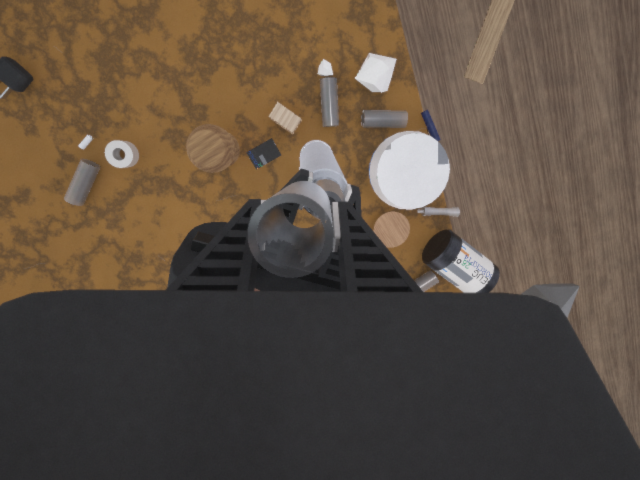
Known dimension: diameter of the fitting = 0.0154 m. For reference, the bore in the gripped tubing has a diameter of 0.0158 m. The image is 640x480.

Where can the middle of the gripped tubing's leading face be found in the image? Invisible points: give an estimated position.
(304, 207)

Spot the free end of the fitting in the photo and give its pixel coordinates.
(326, 205)

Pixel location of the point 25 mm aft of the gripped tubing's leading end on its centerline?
(299, 218)

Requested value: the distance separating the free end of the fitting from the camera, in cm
13.5 cm

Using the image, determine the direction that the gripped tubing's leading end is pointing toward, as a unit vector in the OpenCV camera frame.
[0.00, -0.22, 0.98]

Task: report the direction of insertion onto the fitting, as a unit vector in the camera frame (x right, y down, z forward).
[-0.06, -0.39, 0.92]

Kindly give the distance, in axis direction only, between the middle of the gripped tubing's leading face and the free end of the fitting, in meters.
0.0044

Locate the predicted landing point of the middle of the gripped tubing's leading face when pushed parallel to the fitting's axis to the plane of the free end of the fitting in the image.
(303, 203)

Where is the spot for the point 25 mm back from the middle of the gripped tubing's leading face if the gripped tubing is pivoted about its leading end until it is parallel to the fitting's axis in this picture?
(304, 232)

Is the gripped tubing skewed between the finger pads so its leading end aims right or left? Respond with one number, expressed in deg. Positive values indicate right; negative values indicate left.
4

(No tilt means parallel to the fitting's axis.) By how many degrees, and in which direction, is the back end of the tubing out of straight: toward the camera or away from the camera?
11°, toward the camera

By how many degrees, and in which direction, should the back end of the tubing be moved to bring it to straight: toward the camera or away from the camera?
11°, away from the camera

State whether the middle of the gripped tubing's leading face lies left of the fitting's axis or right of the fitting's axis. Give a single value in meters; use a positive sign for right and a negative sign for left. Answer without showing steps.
-0.0088

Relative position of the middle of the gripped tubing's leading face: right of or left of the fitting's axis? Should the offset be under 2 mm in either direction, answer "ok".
left

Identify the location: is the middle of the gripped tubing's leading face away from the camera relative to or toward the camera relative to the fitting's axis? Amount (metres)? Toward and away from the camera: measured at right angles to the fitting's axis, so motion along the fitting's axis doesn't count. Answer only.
0.0019 m toward

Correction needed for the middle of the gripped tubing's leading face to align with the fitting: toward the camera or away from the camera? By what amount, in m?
0.0019 m away

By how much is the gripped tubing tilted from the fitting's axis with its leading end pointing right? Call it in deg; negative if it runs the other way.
2

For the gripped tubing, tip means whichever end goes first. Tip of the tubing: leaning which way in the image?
Right

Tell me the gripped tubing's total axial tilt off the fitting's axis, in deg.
11
